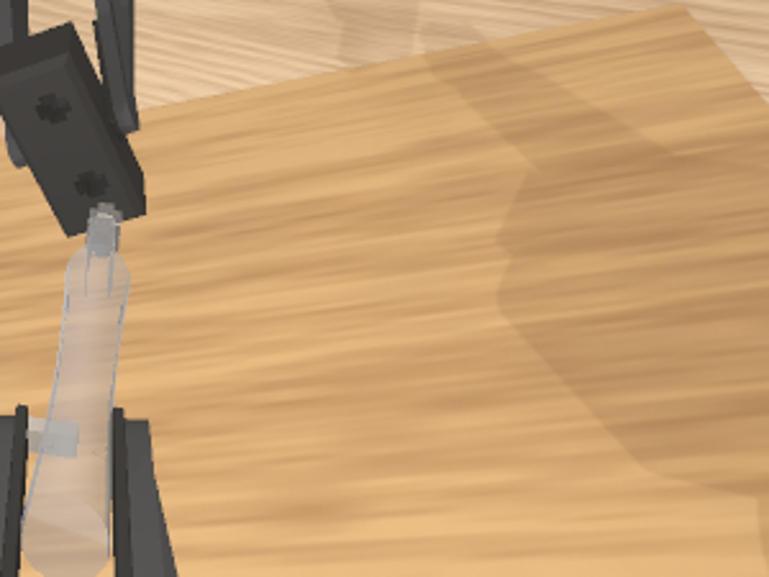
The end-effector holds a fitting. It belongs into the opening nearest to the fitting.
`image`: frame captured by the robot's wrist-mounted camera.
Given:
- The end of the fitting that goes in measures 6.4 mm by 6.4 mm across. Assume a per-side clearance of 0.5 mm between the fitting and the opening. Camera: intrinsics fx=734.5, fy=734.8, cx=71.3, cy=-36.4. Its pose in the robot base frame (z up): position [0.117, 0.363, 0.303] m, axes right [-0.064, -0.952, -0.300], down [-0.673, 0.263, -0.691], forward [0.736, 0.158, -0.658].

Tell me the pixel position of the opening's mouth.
[91, 184]

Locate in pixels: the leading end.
[105, 215]

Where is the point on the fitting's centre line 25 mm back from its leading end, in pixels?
[93, 311]

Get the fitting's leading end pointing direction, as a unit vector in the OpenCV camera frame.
[0.13, -0.36, 0.92]

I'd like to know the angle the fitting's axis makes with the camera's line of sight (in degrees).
40

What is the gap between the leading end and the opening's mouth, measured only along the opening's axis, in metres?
0.0128

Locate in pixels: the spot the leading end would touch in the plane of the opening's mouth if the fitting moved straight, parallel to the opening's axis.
[105, 174]

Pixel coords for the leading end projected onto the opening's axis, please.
[90, 225]

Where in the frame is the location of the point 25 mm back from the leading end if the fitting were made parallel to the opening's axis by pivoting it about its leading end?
[106, 315]

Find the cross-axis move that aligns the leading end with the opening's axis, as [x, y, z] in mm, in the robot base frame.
[-0.6, 3.9, -1.7]

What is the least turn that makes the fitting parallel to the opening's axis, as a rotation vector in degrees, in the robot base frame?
[1, -3, 4]

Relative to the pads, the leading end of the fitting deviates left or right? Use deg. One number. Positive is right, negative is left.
6

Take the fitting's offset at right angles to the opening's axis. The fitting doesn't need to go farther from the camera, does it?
Yes, it does.

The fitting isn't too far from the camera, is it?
No, it isn't.

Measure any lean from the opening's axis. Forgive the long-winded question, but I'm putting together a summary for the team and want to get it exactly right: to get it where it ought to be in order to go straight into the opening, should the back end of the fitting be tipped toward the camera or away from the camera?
Away

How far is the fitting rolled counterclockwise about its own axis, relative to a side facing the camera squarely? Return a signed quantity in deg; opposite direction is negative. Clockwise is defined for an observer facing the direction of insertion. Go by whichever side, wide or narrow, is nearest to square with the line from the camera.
4

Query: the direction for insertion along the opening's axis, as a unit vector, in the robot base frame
[0.94, 0.00, -0.34]

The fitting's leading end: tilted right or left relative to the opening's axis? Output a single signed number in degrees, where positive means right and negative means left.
5

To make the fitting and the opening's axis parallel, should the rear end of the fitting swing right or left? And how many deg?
5 deg right

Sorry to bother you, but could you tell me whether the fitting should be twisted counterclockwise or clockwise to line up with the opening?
Counterclockwise

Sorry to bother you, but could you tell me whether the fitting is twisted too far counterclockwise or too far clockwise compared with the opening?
Clockwise
